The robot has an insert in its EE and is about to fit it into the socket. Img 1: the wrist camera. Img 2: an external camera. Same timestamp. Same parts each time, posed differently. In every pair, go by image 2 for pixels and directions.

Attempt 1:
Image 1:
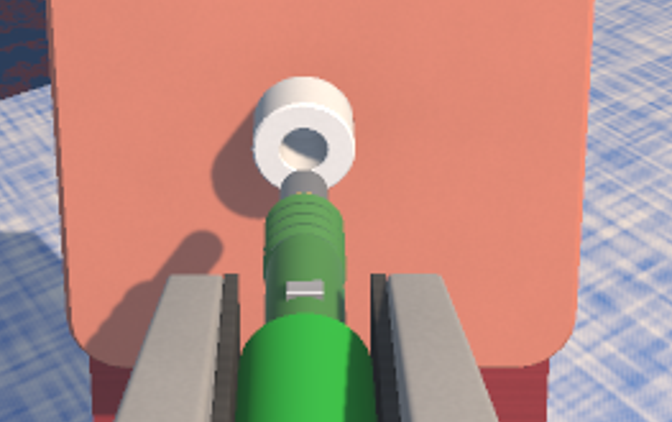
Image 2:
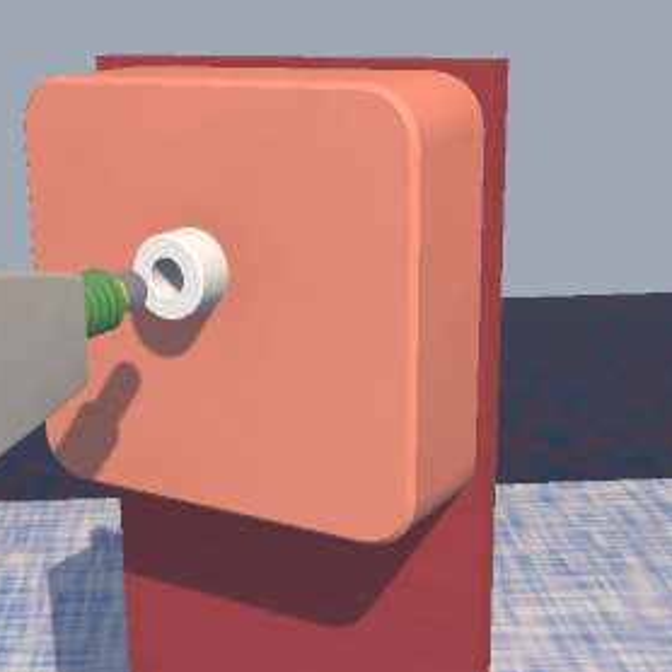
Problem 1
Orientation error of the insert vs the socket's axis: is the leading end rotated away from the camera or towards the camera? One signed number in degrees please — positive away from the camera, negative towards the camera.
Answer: 0.0
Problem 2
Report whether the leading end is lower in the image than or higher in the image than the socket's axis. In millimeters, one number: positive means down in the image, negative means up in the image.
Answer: 0.0
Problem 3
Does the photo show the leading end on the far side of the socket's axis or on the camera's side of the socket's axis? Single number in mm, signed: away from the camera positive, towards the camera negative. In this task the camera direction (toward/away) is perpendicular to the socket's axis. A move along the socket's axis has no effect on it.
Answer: 0.0

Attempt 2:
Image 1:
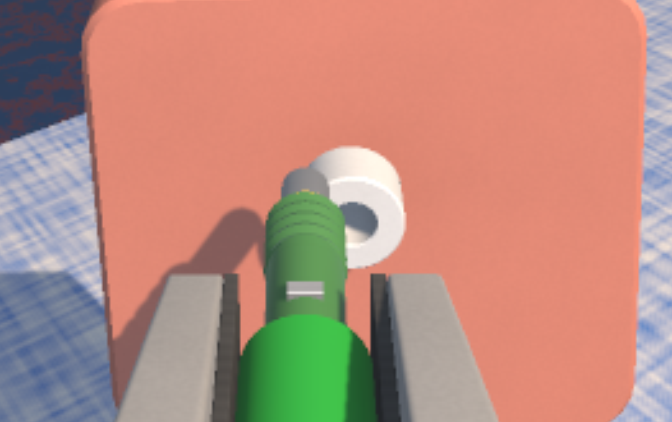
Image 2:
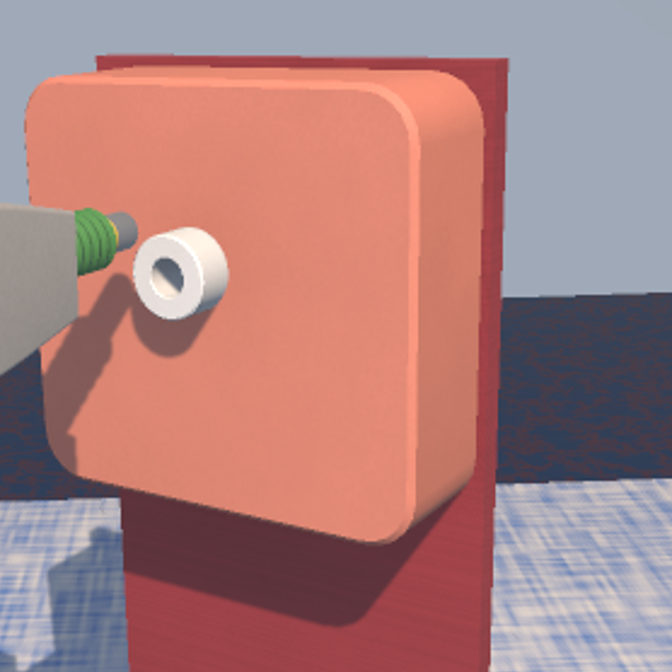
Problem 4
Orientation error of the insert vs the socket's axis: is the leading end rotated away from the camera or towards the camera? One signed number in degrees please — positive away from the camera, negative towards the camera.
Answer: -0.5
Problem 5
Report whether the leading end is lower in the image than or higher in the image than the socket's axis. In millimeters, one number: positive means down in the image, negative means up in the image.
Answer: -10.4
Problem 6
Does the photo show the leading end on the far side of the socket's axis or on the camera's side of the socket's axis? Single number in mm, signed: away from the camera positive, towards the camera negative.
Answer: 3.7

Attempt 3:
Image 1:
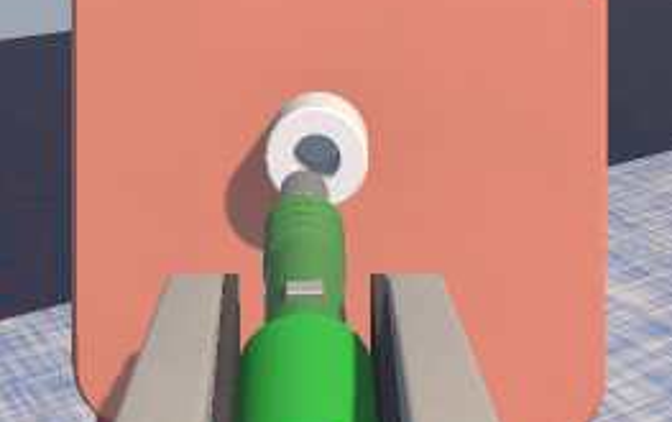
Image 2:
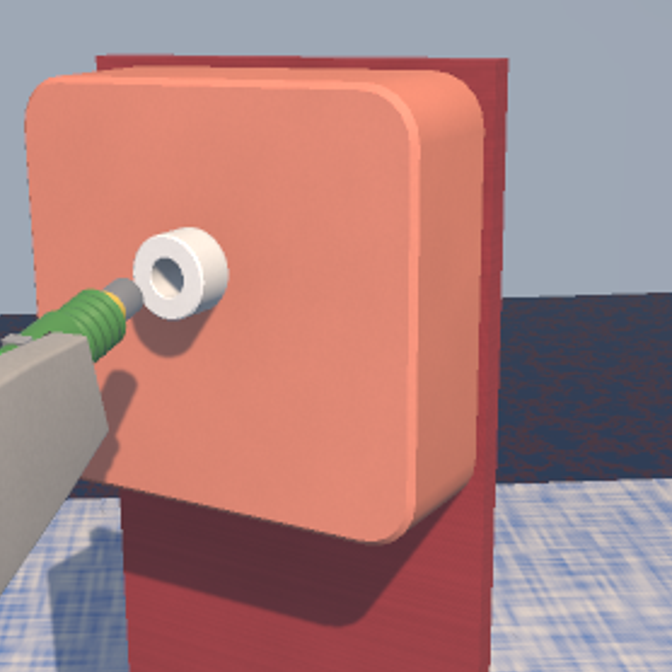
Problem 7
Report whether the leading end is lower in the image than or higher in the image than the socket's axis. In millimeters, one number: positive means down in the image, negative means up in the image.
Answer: 0.6
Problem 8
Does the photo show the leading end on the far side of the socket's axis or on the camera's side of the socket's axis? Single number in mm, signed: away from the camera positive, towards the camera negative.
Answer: 1.7

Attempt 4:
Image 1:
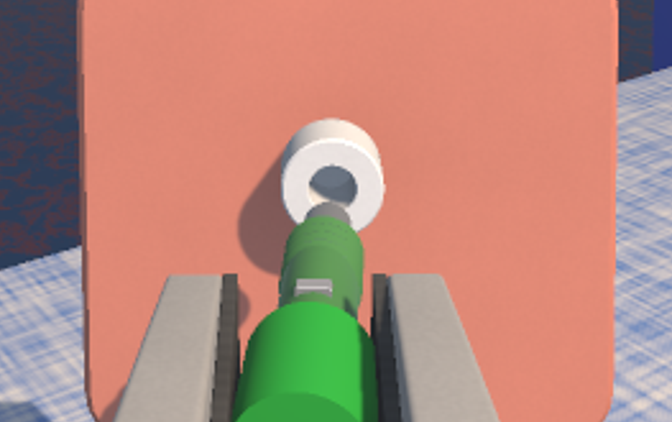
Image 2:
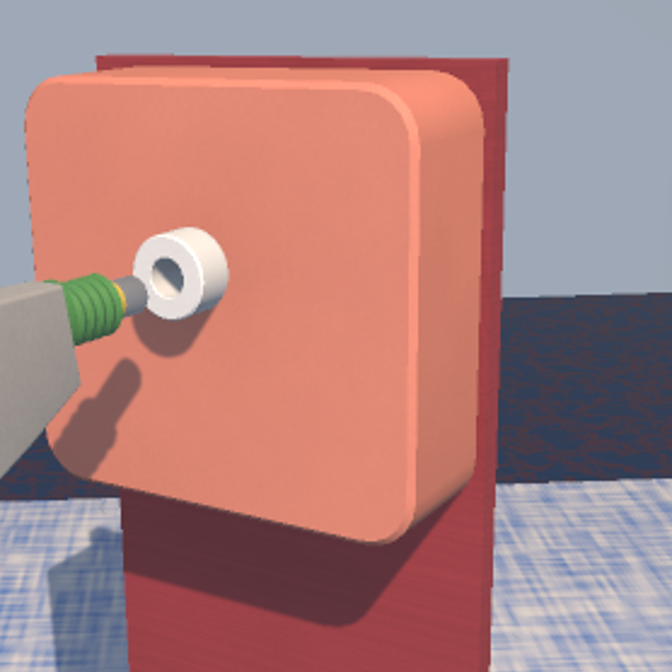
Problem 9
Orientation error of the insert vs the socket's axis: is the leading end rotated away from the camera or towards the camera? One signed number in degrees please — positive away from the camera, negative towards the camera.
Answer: -4.3
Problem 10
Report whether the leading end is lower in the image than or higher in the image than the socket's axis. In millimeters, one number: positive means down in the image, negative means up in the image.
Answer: 0.9
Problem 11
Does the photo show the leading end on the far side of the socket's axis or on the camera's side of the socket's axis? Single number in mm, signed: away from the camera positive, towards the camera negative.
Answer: 1.3
